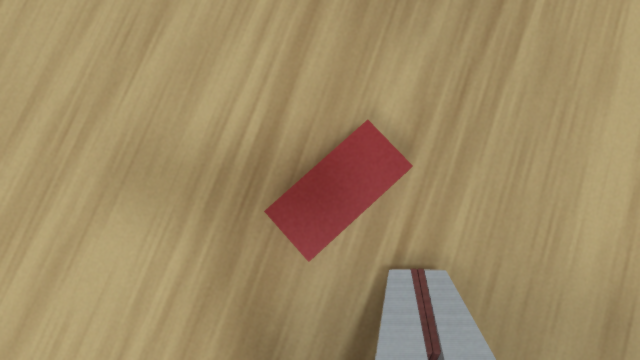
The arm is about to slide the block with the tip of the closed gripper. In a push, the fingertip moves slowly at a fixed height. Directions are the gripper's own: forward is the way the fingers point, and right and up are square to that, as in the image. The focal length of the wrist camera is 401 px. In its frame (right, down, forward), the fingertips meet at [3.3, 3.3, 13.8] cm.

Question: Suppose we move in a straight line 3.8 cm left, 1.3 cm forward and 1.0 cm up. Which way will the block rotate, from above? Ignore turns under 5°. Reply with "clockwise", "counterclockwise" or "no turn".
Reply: clockwise

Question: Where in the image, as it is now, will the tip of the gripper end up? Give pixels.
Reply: [305, 226]
